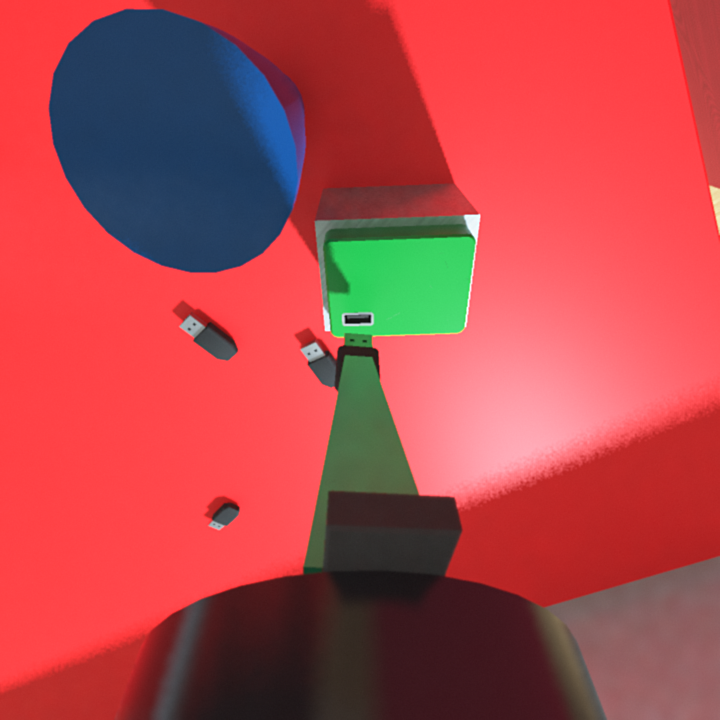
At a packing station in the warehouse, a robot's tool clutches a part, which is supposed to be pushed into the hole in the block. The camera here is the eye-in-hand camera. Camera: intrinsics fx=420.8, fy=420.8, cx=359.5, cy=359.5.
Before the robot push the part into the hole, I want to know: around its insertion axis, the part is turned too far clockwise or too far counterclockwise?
Too far clockwise

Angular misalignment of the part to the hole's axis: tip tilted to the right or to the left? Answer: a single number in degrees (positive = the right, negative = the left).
1

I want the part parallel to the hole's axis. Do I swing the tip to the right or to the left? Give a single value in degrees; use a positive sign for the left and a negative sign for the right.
1

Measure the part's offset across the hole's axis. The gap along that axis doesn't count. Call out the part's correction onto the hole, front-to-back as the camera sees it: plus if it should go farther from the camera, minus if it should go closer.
-1.8 mm

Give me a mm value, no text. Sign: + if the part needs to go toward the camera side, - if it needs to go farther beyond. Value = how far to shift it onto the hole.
1.8

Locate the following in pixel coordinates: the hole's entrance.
(357, 319)

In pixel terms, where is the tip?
(358, 337)

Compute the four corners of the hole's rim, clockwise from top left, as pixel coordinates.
(344, 315), (371, 314), (371, 323), (344, 324)

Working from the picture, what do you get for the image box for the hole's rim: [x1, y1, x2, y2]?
[344, 314, 371, 324]

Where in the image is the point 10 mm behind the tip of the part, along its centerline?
(357, 351)

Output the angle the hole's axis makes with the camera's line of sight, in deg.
30 degrees

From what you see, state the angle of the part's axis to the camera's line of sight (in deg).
33 degrees

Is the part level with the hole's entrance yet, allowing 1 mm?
No

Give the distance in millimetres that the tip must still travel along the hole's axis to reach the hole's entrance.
12.8 mm

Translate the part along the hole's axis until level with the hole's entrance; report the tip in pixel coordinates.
(357, 322)

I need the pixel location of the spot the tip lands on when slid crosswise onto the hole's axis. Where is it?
(358, 334)
